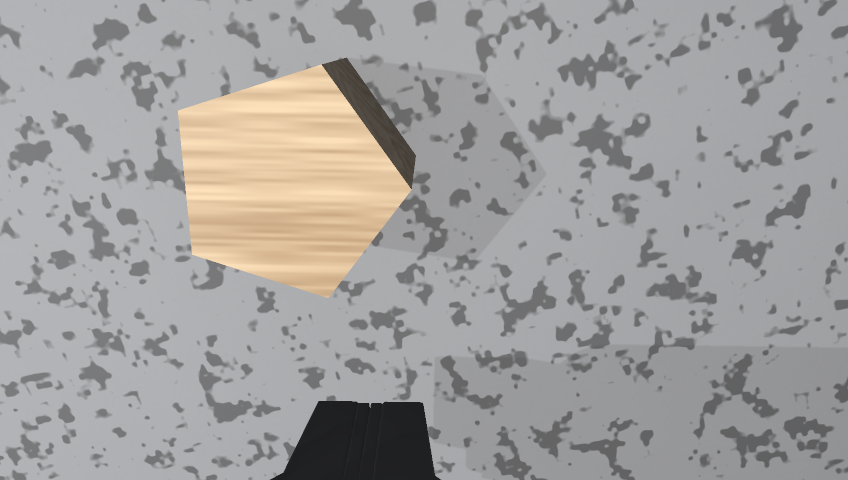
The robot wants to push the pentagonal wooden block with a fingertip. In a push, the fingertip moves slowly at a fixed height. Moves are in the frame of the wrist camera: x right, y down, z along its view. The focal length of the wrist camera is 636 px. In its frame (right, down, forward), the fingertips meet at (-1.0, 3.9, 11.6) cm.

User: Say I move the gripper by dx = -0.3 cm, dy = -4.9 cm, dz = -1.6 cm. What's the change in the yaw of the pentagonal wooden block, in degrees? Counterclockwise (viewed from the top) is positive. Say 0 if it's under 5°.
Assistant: 28
